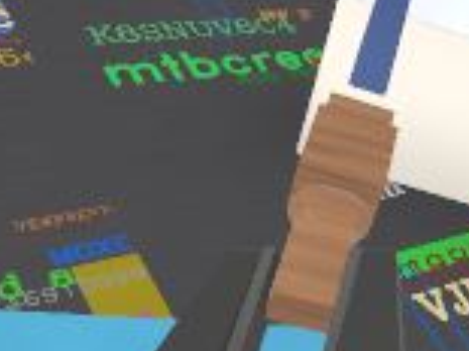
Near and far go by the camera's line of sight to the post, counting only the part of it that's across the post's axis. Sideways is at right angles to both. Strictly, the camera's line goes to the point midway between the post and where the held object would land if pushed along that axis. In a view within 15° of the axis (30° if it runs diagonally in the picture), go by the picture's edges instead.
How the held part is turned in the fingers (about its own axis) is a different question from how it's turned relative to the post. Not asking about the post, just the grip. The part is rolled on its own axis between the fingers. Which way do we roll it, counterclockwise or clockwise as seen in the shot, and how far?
Counterclockwise, 22.1°
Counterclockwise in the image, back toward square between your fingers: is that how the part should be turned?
Yes
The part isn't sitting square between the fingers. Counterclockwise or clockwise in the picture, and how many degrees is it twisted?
Clockwise, 22.1°
